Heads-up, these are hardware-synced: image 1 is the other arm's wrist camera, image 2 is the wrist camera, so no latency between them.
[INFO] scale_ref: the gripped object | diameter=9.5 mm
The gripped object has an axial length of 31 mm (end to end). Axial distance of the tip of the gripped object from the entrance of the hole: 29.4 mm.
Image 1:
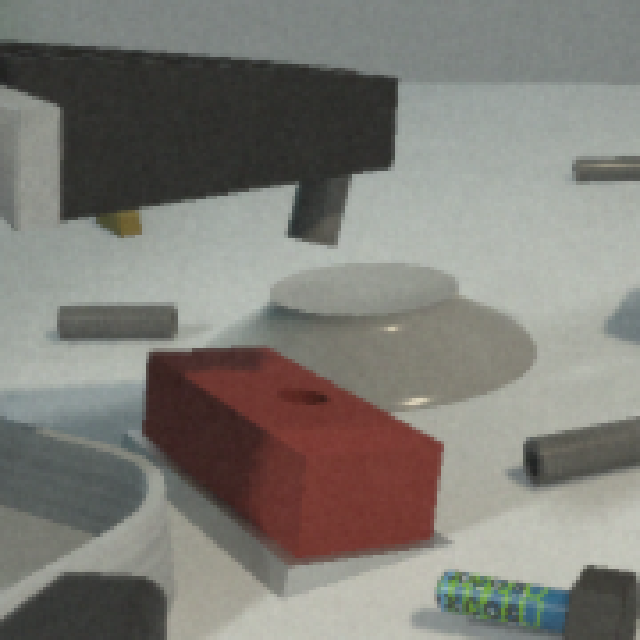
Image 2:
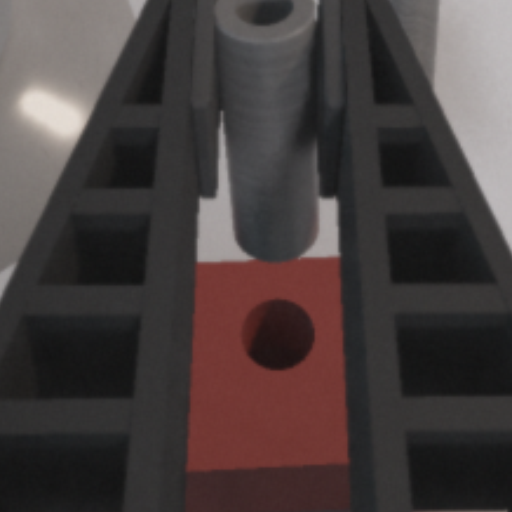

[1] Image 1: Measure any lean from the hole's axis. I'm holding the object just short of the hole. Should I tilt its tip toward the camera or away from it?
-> Away from the camera.

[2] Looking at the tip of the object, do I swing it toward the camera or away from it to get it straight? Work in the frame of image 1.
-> Away

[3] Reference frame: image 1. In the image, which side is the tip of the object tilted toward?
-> Left

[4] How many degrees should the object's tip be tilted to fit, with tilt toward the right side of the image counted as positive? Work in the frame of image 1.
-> 7°

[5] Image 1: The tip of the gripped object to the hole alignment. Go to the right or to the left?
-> Right

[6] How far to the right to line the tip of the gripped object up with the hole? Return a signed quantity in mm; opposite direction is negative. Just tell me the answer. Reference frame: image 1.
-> +1.2
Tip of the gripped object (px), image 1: (311, 241)
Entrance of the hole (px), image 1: (303, 396)
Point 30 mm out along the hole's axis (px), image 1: (318, 238)
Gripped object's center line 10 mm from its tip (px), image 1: (323, 187)
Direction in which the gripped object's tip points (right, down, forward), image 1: [-0.21, 0.97, 0.13]
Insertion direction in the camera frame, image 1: [-0.10, 0.97, 0.23]
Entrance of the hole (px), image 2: (277, 333)
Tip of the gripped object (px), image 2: (276, 226)
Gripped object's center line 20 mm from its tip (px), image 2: (268, 94)
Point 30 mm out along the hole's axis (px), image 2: (277, 213)
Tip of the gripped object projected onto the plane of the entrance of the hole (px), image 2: (277, 343)
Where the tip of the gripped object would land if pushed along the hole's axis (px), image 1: (296, 397)
